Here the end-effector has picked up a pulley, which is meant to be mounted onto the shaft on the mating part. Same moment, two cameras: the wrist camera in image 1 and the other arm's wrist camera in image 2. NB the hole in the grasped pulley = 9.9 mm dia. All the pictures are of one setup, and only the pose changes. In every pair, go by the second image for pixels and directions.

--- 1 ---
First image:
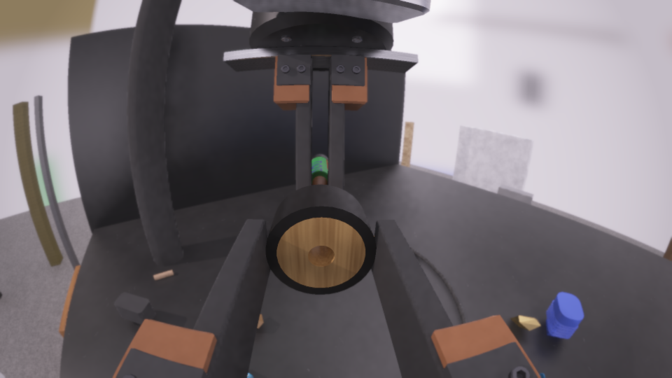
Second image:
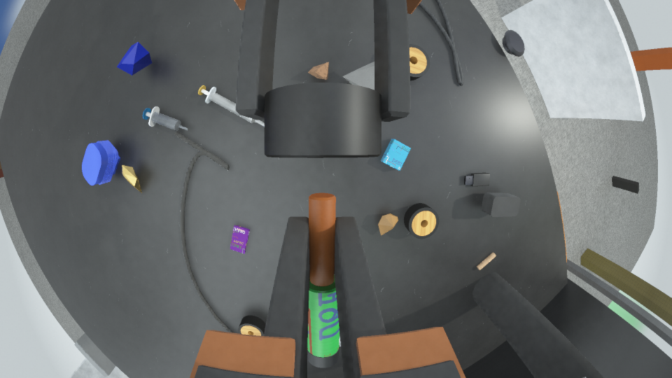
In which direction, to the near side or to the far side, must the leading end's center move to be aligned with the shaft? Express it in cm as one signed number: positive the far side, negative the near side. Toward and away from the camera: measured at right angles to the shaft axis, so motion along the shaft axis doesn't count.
-0.4
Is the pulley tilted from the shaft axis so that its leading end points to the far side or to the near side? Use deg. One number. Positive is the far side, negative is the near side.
-1
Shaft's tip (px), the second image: x=322, y=195

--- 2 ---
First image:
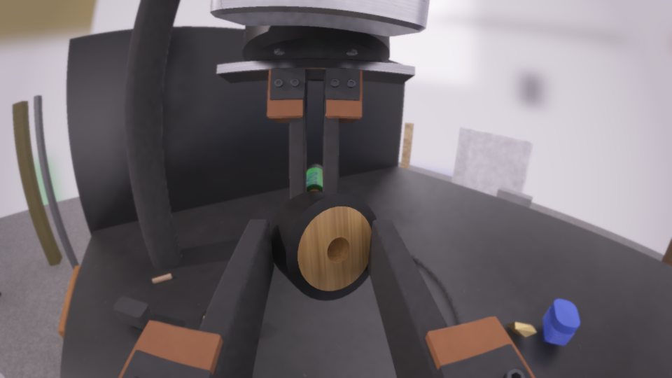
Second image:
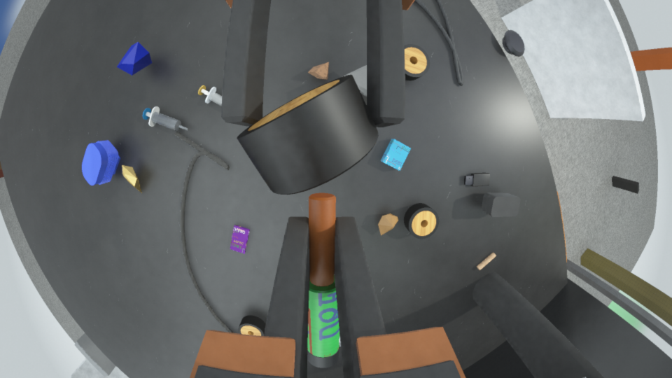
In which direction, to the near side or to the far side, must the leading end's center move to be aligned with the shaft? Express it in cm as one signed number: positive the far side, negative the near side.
0.0
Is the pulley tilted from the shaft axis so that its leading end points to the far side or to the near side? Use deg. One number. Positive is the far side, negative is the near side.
+18
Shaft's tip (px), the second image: x=322, y=195

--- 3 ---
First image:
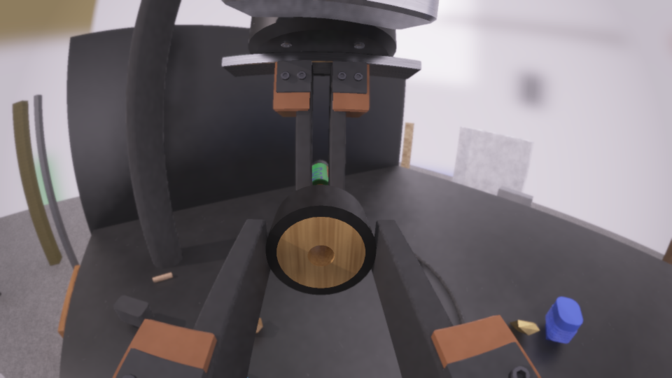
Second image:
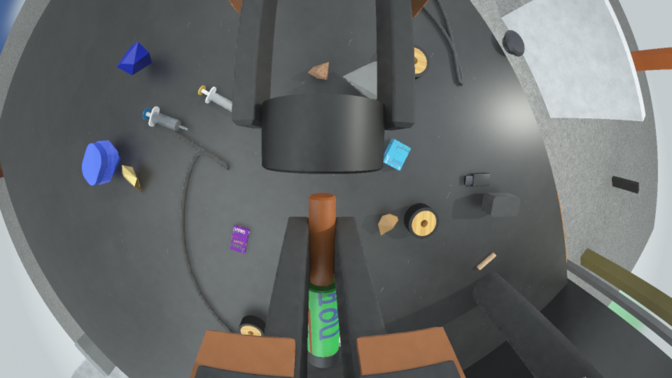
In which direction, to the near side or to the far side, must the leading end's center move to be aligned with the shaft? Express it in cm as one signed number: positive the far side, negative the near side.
0.0
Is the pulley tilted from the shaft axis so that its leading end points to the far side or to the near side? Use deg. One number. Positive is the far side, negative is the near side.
0
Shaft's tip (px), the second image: x=322, y=195

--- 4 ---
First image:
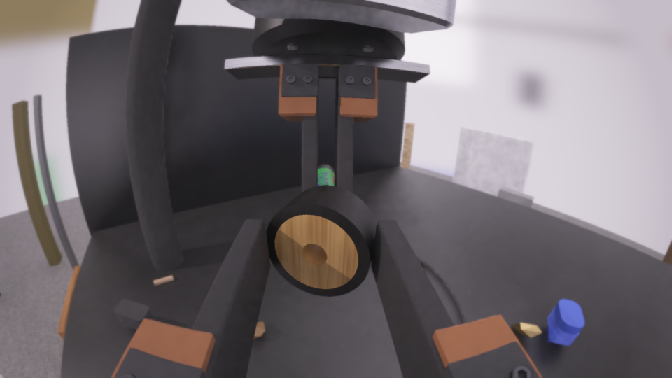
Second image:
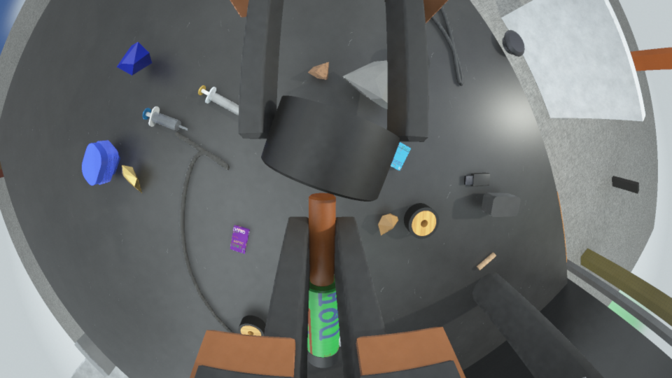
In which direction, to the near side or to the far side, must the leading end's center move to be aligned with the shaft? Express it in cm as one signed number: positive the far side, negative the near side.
+0.2
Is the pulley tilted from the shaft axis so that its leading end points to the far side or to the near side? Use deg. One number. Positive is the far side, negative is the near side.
+1
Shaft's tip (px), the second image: x=322, y=195
